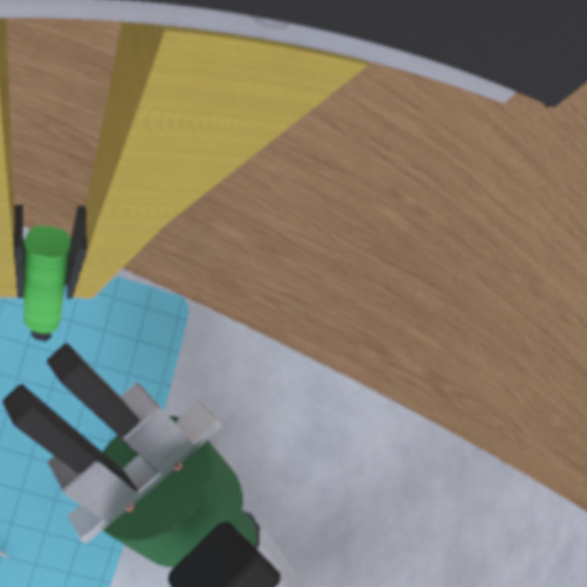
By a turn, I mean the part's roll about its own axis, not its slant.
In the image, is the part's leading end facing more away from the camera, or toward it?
Away
